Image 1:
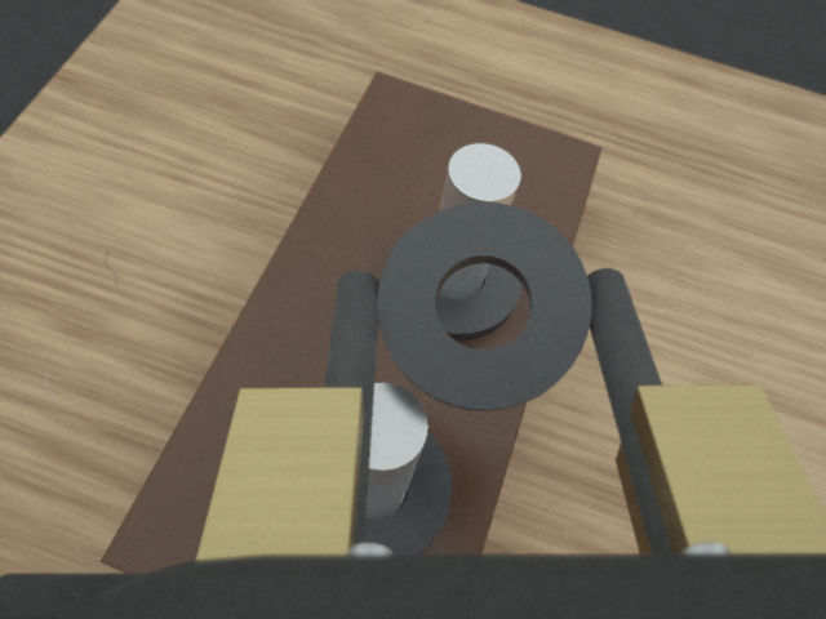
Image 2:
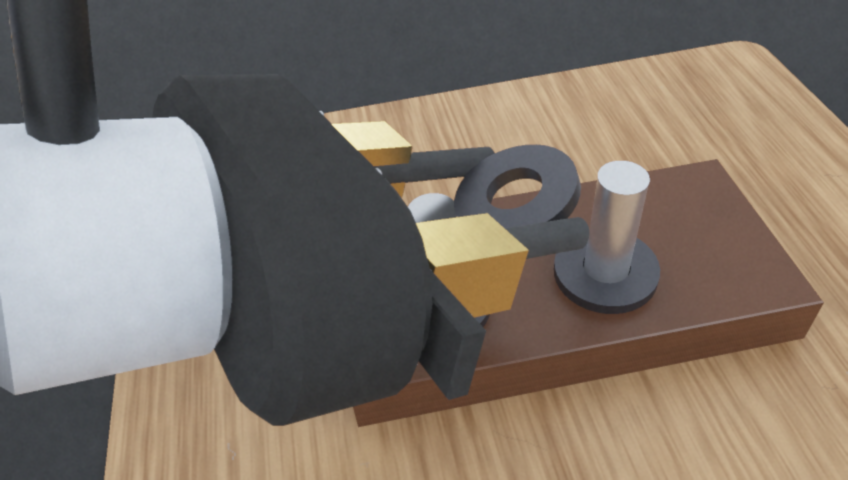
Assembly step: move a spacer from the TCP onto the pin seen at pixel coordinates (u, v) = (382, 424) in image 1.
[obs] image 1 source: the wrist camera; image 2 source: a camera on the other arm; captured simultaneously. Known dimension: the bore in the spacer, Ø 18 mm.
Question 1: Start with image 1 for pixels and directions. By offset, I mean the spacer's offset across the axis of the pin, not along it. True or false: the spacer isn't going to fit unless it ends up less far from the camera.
True
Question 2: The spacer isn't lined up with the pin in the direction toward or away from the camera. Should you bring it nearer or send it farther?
Nearer
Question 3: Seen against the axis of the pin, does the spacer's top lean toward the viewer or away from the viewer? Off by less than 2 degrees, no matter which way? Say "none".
toward
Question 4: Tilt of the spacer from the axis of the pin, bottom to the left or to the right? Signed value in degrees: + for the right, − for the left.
+5
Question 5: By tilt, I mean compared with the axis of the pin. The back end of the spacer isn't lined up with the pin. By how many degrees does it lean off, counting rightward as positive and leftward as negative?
-5°
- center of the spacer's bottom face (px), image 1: (482, 308)
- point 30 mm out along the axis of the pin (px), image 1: (394, 359)
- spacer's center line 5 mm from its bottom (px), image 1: (483, 302)
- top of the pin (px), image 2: (432, 210)
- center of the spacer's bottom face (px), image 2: (518, 199)
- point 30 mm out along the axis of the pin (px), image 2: (427, 140)
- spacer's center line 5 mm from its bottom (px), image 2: (514, 188)
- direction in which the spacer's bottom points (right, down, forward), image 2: [0.37, 0.66, 0.66]
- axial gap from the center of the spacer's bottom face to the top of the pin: 8.5 mm
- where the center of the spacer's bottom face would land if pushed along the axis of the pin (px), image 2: (517, 218)
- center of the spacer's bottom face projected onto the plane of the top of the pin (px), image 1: (474, 327)
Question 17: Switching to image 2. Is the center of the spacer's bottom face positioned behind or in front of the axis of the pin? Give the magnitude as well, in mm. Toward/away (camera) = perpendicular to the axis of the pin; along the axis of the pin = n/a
3.9 mm in front
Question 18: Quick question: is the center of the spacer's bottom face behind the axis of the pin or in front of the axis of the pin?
in front
